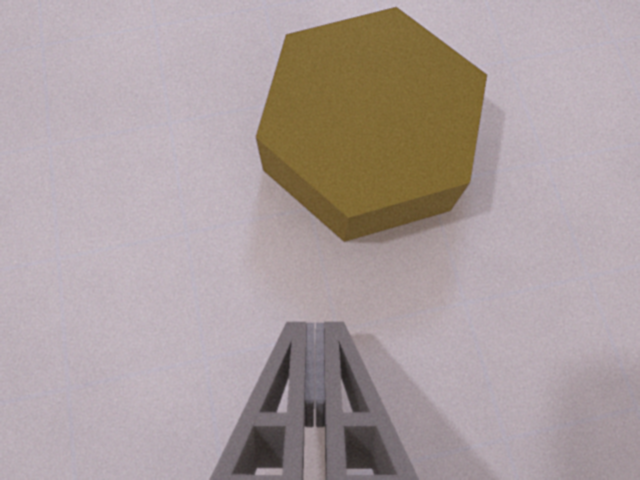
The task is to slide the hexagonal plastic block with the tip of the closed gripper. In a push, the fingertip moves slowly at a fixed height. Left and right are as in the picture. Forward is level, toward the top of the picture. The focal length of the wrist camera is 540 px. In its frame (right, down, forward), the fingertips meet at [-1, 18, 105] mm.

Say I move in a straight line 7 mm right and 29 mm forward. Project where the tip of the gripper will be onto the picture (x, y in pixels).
[348, 193]

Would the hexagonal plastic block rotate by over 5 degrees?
No
